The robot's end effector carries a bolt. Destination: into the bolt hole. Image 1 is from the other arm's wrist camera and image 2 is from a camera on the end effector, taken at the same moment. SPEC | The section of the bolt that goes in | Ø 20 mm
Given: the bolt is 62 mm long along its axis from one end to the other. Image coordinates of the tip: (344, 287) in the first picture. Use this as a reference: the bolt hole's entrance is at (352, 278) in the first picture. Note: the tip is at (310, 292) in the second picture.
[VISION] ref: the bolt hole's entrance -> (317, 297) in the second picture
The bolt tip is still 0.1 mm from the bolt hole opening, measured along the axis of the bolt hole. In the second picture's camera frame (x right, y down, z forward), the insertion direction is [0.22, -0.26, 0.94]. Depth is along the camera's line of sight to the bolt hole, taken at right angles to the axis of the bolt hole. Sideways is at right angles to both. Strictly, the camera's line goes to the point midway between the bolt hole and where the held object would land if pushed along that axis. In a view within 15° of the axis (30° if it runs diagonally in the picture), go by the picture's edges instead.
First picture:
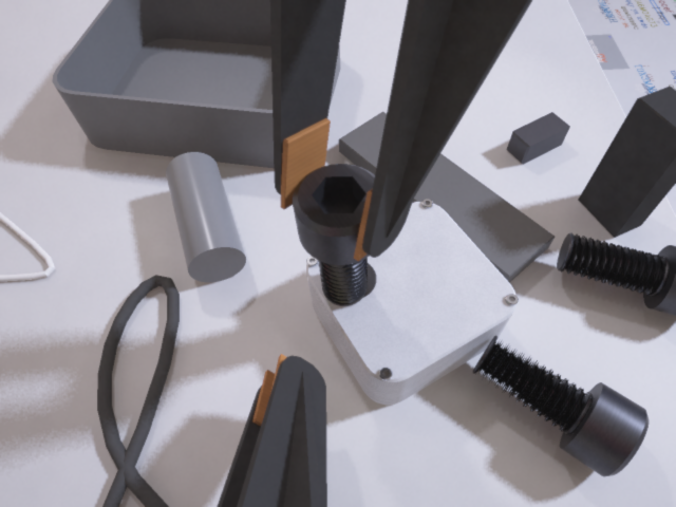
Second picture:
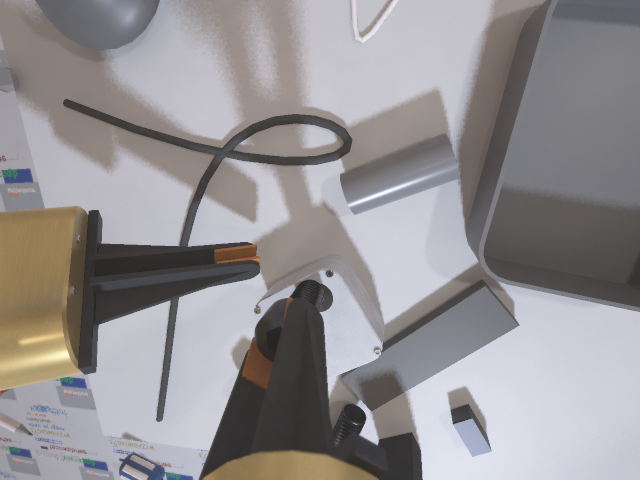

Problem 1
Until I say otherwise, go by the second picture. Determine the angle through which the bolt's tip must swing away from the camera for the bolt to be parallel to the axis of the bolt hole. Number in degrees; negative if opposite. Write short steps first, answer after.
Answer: Tip at (310, 292)
10 mm back along its center line: (307, 298)
If it were straight, that would be at (307, 298)
The difference has a component of 0.0 px away from the camera
At about 1.39 px/mm, that's 0.0 / 1.39 = 0.0 mm
Its tail end leans asin(0.0 / 10) = 0° that way
Answer: 0
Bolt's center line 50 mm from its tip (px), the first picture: (340, 217)
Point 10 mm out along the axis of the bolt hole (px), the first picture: (352, 266)
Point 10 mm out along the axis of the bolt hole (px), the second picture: (314, 304)
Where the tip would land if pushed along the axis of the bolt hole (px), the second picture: (310, 292)
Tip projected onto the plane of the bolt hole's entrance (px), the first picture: (344, 287)
